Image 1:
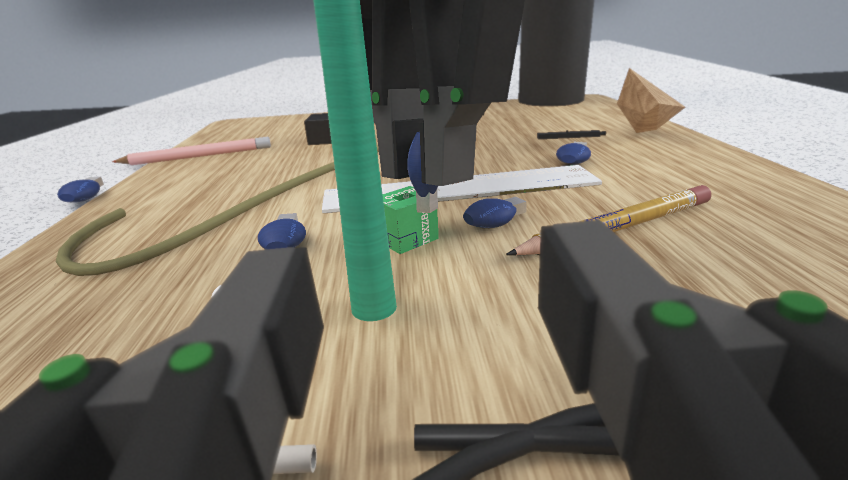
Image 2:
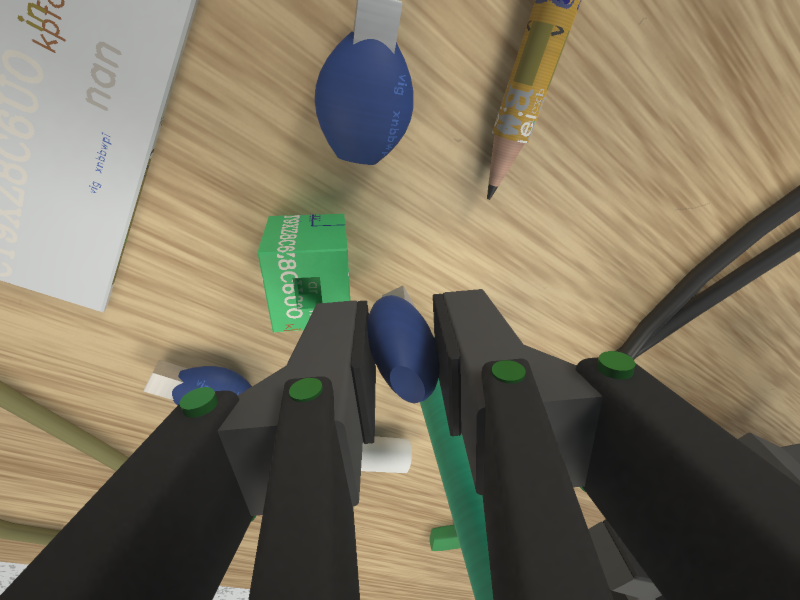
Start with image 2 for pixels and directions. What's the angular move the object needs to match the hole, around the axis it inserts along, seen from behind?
27.9 degrees clockwise
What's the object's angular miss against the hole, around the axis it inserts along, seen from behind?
27.9 degrees counterclockwise
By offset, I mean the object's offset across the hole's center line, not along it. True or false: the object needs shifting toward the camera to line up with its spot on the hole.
True
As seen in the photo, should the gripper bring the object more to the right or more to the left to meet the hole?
It should bring it more to the left.
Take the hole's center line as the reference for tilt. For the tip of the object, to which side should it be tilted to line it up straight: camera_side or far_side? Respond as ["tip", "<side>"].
["tip", "camera_side"]
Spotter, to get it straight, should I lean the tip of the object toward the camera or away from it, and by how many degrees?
Toward the camera, 6.7°
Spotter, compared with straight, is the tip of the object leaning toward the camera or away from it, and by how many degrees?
Away from the camera, 6.7°
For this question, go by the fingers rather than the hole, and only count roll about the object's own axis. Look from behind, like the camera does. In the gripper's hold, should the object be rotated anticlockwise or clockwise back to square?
It should be rotated clockwise by 22.6 degrees.
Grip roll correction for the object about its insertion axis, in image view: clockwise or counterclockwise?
clockwise
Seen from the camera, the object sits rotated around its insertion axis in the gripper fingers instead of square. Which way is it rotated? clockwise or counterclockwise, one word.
counterclockwise
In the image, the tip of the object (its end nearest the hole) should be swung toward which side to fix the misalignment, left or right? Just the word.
left
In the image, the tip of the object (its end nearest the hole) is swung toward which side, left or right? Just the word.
right
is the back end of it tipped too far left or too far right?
left
